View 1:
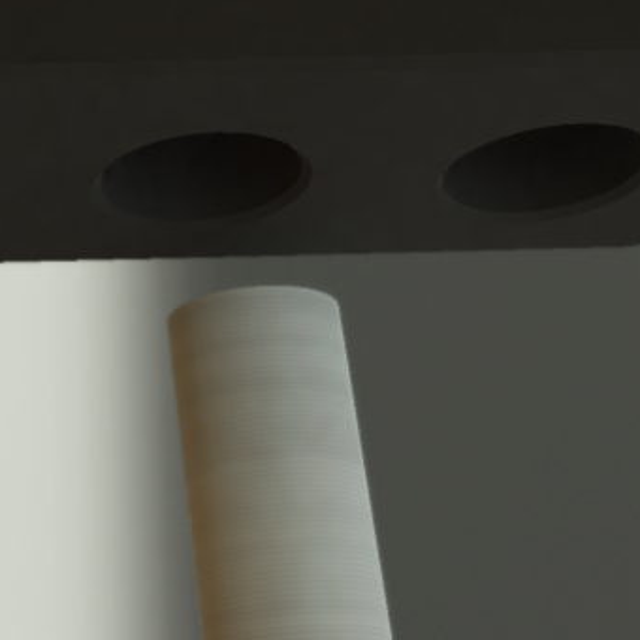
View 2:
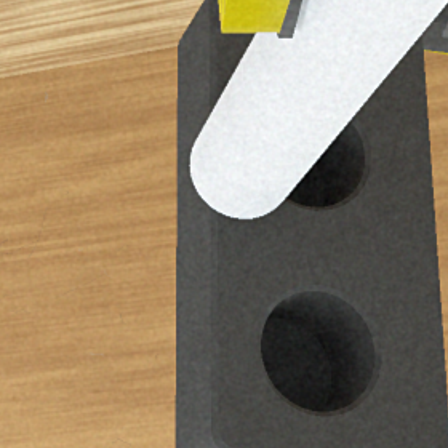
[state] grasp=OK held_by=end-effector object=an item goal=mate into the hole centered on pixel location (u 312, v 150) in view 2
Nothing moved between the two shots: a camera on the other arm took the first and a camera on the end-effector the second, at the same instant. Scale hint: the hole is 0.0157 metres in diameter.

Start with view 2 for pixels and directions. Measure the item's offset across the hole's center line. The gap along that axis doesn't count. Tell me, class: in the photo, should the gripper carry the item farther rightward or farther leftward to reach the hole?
It should carry it farther rightward.
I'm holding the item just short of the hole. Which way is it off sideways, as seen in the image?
Left.
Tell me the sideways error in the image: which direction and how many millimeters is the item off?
Left, 12.1 mm
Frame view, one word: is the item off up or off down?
down
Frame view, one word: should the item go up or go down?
up
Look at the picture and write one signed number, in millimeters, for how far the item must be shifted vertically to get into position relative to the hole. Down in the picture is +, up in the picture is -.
-4.8 mm
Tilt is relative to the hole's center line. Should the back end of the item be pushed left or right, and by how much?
Right, 4°
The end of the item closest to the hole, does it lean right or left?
It leans right.
